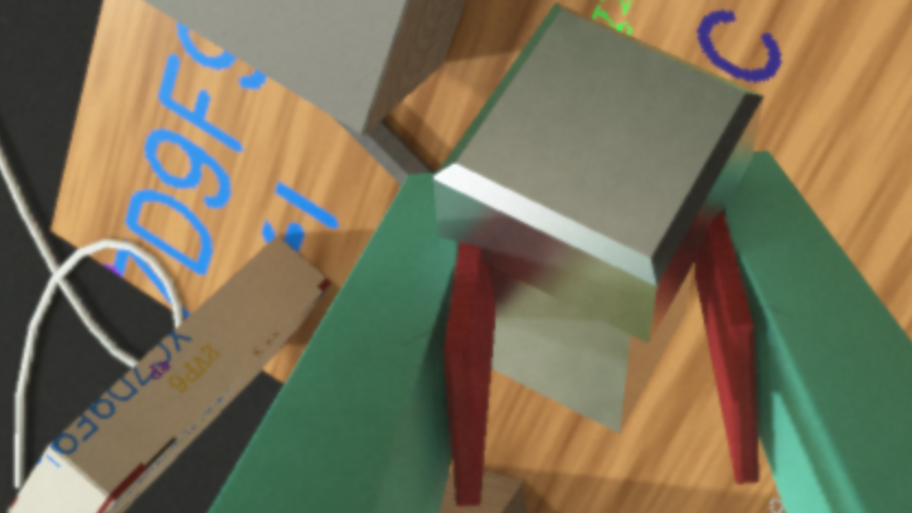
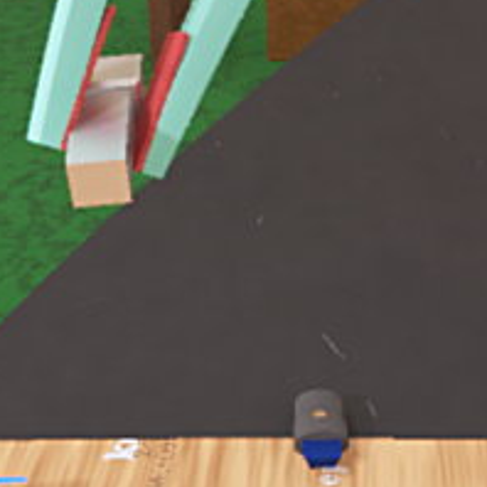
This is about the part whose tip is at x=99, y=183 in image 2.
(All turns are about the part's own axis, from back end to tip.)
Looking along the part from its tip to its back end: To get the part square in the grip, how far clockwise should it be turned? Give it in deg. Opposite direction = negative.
31
